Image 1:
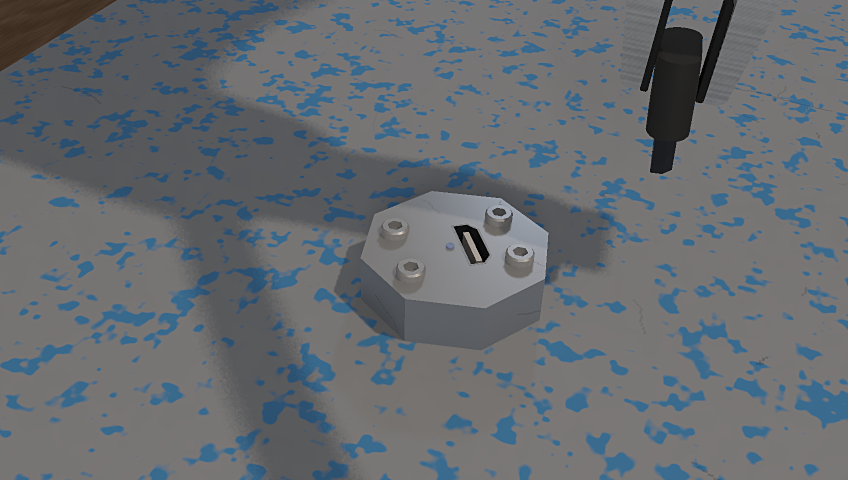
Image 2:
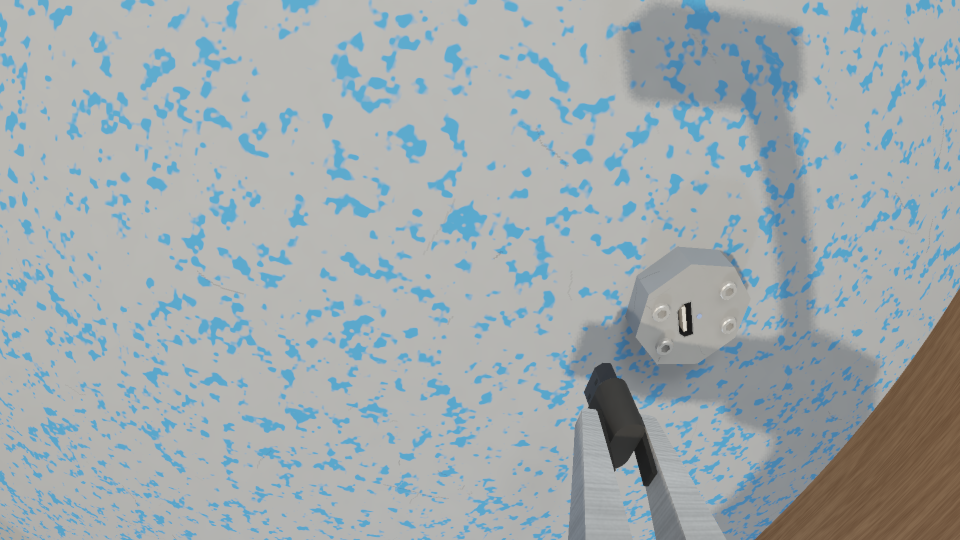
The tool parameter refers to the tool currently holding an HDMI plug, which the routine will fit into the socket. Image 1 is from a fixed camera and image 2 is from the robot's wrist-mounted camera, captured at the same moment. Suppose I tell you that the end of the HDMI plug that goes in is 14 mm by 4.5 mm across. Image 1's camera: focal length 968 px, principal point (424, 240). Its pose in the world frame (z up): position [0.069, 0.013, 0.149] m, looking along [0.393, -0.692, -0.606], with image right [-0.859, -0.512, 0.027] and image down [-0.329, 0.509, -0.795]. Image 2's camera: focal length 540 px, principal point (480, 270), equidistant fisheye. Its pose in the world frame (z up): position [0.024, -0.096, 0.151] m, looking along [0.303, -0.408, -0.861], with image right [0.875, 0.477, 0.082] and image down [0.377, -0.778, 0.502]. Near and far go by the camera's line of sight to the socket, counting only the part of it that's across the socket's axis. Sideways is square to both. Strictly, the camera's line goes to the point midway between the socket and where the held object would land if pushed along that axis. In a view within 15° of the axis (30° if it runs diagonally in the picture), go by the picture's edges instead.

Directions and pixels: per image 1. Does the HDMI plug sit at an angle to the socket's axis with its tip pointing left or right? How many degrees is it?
2° right
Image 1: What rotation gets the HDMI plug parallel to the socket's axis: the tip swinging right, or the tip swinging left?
Left
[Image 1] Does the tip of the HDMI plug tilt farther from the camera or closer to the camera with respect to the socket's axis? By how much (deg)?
2° closer
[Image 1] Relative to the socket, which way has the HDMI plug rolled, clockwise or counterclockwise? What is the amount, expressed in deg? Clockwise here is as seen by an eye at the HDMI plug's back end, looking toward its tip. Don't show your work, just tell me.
28° clockwise
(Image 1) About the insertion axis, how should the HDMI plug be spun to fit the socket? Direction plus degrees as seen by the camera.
CCW 28°
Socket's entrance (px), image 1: (472, 243)
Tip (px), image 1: (662, 158)
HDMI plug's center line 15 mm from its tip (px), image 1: (672, 95)
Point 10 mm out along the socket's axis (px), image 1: (475, 208)
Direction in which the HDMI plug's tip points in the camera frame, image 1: [0.00, 0.82, 0.57]
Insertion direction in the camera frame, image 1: [-0.03, 0.80, 0.61]
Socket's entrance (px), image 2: (685, 320)
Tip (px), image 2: (595, 379)
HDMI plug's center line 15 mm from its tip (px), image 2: (610, 416)
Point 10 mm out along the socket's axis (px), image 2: (696, 337)
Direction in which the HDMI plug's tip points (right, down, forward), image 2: [-0.11, -0.53, 0.84]
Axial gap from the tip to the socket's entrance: 2.52 cm
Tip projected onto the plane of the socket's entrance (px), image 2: (576, 329)
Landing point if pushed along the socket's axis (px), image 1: (642, 249)
